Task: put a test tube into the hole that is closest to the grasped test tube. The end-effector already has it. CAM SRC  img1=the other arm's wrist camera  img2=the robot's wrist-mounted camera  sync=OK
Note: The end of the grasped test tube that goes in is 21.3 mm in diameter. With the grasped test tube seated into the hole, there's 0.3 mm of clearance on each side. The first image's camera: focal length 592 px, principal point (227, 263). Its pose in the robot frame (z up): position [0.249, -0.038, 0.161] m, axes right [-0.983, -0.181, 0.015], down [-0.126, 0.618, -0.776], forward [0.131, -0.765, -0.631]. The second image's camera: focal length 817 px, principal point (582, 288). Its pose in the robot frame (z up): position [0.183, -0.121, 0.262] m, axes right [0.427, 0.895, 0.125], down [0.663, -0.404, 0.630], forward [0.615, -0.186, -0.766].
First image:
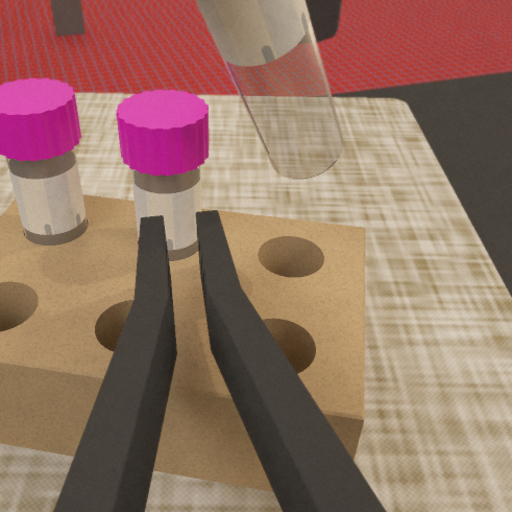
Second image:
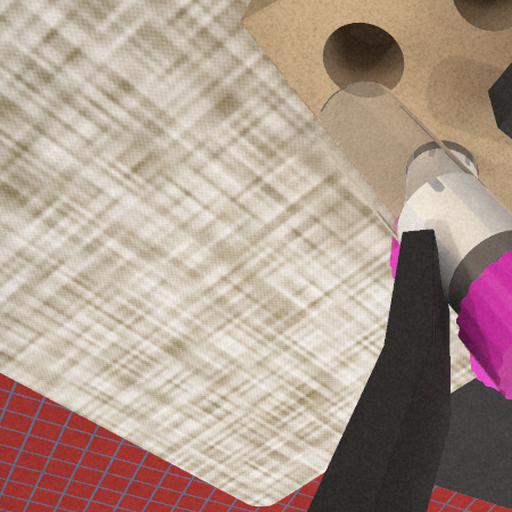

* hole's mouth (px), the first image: (291, 255)
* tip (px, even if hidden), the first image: (306, 150)
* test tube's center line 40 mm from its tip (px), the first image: (265, 39)
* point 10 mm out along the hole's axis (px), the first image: (293, 231)
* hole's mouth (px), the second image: (363, 61)
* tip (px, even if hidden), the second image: (358, 121)
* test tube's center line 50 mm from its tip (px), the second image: (462, 237)
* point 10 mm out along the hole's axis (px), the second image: (360, 76)
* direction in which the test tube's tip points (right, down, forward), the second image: [-0.58, -0.59, 0.56]
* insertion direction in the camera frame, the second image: [-0.13, -0.63, 0.77]
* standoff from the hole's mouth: 40.5 mm
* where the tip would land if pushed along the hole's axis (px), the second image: (370, 51)
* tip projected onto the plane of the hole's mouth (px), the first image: (294, 262)
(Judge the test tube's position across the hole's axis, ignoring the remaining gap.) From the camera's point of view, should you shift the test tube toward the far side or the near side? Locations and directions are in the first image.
The far side
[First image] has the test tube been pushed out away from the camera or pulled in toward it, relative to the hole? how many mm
pulled in toward the camera, 3.3 mm
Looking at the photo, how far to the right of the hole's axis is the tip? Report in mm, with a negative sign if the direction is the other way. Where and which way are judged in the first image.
1.3
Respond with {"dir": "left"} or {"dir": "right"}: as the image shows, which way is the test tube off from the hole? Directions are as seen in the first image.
{"dir": "right"}
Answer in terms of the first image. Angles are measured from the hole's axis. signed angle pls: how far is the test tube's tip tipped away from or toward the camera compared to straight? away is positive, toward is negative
+23.3°
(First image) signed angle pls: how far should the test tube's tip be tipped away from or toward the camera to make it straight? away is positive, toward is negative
-23.3°
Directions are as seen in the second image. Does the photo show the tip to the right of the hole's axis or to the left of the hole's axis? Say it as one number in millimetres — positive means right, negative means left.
1.3
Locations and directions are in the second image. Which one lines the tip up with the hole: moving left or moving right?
left
